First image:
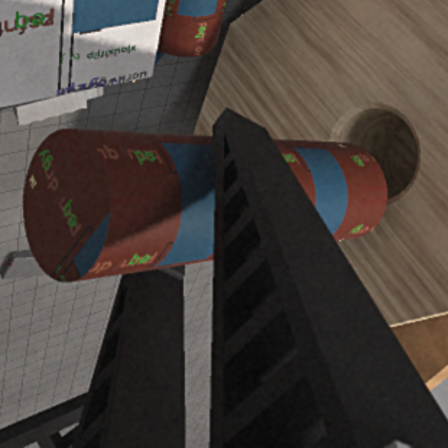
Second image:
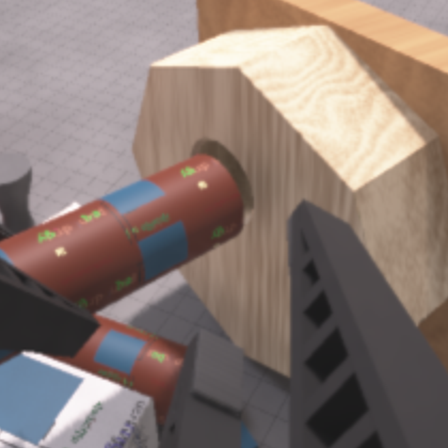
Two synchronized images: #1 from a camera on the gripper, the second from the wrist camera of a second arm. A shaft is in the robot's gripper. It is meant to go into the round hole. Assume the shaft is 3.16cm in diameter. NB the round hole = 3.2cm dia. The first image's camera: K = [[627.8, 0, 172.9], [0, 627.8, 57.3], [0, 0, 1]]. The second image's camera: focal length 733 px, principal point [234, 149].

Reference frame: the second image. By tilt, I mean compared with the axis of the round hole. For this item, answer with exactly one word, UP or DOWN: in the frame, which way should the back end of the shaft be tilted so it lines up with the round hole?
DOWN

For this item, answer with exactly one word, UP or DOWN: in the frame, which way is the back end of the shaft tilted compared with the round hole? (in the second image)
UP

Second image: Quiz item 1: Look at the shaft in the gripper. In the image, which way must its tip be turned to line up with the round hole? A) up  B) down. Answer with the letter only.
A

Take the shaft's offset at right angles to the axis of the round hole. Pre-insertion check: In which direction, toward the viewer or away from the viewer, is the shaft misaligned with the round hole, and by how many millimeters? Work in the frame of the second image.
Toward the viewer, 12.7 mm

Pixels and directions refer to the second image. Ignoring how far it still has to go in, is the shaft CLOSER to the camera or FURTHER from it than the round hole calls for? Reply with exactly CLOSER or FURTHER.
CLOSER

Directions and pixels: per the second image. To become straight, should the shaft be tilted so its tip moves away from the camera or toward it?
It should be tilted so its tip moves toward the camera.

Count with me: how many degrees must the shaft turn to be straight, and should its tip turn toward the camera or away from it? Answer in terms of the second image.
2.7 degrees, toward the camera.
